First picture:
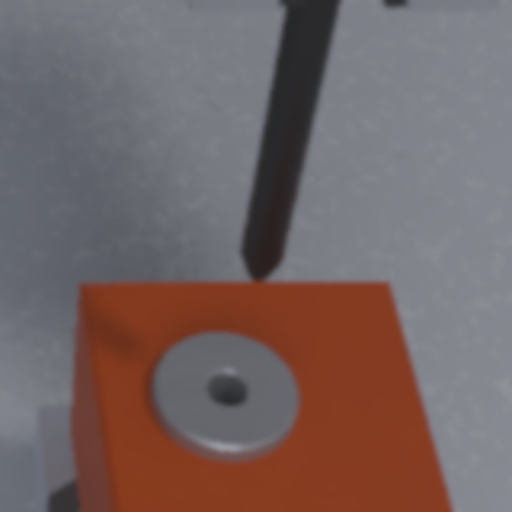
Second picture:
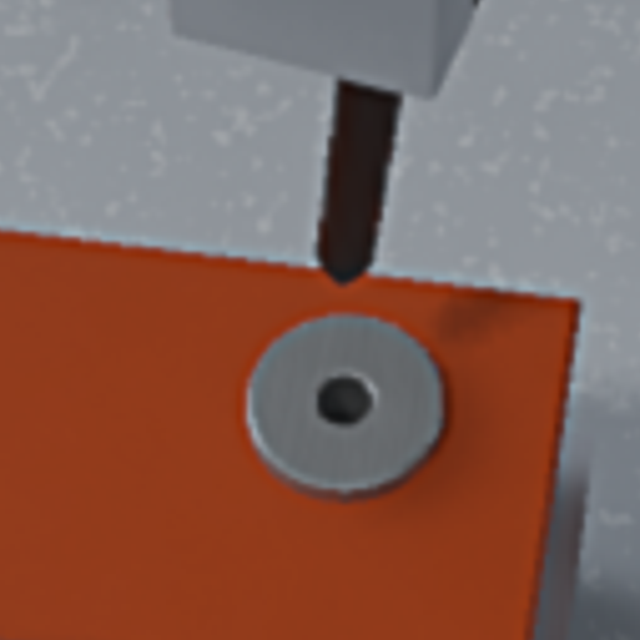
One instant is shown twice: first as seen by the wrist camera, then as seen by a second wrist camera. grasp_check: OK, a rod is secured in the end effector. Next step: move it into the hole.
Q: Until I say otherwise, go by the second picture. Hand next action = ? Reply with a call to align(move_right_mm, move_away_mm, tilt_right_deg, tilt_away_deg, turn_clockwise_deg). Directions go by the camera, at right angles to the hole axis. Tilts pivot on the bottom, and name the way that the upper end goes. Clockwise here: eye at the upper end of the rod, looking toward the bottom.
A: align(0.0, 0.5, -6, 2, 0)

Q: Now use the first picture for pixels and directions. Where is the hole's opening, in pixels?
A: (227, 387)

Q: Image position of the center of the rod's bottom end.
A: (257, 275)

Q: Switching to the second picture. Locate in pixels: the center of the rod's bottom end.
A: (341, 274)

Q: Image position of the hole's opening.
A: (345, 398)

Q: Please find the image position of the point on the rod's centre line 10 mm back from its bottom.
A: (354, 188)

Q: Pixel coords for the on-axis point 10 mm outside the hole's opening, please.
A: (343, 327)

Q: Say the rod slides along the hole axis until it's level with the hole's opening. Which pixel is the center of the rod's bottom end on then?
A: (345, 403)

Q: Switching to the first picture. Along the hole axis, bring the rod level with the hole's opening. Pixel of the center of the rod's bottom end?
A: (231, 387)

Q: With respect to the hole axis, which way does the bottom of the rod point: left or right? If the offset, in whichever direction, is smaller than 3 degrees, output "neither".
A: neither
